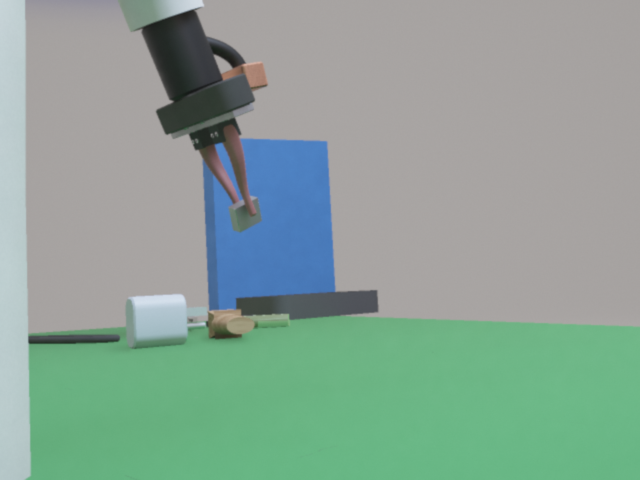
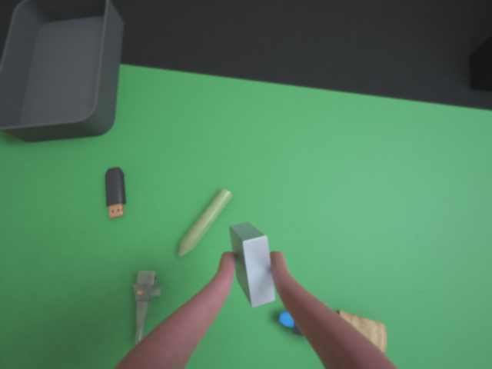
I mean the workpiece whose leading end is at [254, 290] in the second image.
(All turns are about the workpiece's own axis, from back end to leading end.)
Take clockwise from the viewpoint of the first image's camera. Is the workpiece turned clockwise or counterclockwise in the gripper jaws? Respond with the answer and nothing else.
Clockwise
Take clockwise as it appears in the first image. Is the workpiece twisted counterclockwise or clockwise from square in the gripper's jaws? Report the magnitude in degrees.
18° clockwise
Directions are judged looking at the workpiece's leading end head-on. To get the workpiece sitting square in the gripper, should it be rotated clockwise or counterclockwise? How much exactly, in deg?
18° counterclockwise
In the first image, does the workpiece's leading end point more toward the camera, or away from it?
Toward
